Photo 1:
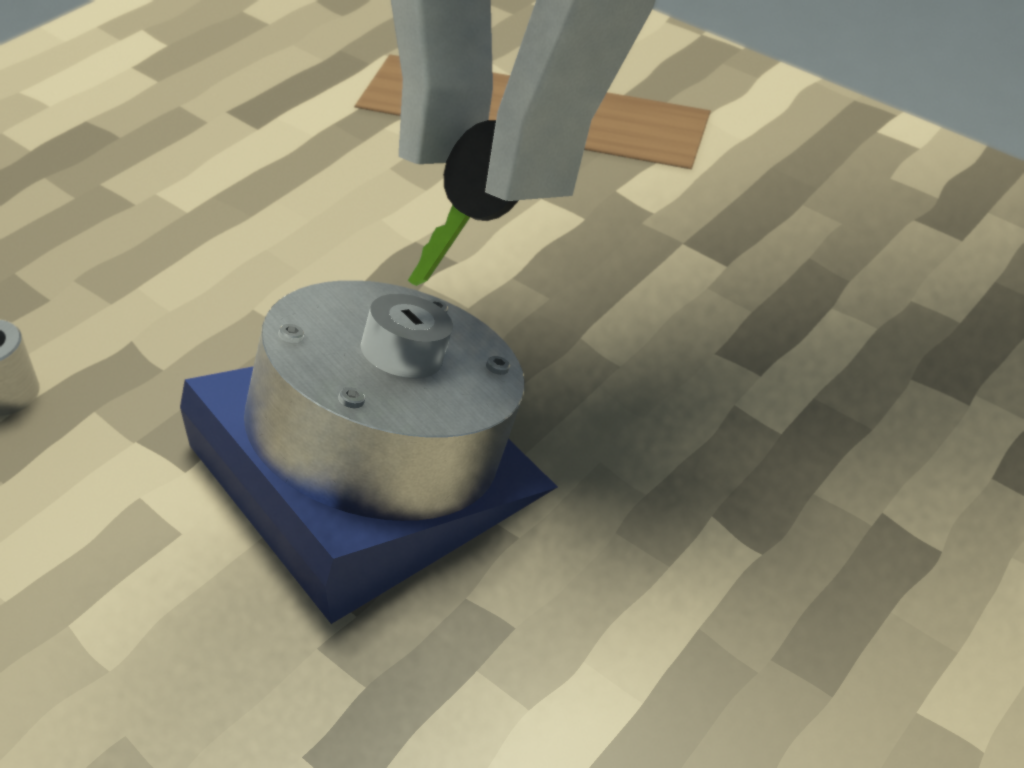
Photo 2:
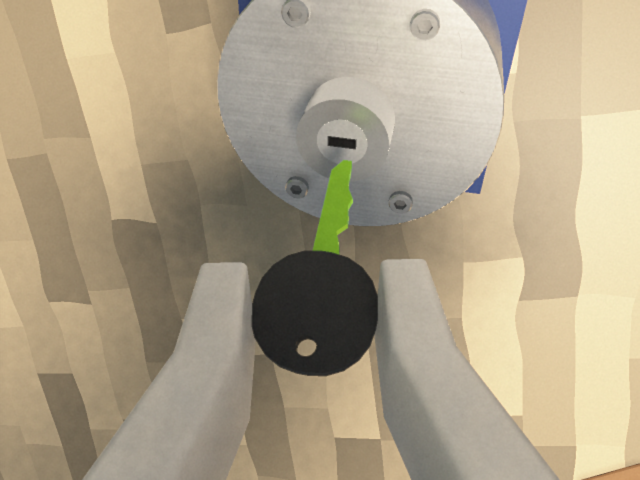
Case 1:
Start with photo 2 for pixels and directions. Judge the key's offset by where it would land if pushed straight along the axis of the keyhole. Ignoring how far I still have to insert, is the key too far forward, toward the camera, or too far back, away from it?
It's too far forward.

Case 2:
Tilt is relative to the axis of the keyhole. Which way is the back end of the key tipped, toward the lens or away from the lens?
Away from the lens

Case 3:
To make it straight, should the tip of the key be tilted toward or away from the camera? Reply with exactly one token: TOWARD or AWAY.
AWAY

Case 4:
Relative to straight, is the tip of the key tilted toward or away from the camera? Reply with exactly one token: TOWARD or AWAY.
TOWARD

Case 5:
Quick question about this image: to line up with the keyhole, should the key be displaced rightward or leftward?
It should be displaced leftward.
